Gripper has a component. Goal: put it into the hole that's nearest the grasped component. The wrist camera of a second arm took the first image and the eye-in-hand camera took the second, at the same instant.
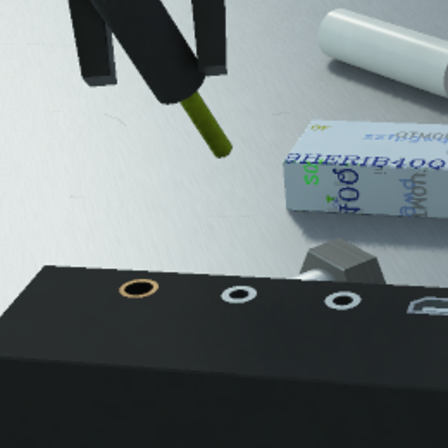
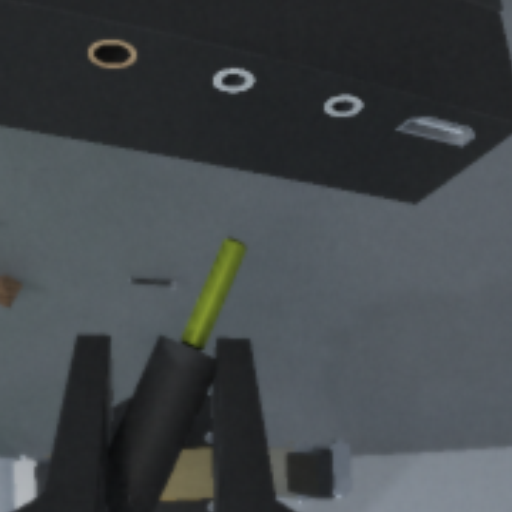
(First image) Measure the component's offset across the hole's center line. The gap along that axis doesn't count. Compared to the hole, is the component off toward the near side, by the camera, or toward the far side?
Toward the far side, 1.3 mm.

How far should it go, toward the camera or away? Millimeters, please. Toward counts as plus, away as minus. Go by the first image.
+1.3 mm

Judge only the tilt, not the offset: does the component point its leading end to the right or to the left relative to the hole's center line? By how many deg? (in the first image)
22.5° right

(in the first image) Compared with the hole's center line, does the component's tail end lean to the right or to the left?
Left

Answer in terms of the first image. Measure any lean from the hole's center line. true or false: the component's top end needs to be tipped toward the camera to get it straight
false

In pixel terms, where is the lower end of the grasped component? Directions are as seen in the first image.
(224, 152)

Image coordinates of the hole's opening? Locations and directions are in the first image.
(239, 294)

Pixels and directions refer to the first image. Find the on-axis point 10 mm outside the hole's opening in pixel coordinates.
(234, 250)

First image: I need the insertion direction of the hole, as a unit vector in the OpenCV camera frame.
[0.06, 0.86, 0.50]

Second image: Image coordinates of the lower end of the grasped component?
(236, 241)

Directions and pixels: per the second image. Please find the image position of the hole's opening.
(233, 80)

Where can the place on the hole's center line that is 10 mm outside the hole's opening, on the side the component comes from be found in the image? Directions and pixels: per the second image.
(234, 130)

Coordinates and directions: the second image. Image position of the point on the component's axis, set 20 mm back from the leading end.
(185, 360)

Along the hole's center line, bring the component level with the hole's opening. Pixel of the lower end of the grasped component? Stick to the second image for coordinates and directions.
(234, 76)

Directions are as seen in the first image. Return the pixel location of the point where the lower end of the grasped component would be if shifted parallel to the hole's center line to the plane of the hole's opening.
(238, 291)

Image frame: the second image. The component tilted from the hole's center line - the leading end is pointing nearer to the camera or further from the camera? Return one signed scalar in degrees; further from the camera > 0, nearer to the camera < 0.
-13.2

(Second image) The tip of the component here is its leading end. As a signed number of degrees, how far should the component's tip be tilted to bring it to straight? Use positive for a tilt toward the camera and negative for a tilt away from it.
-13.2°
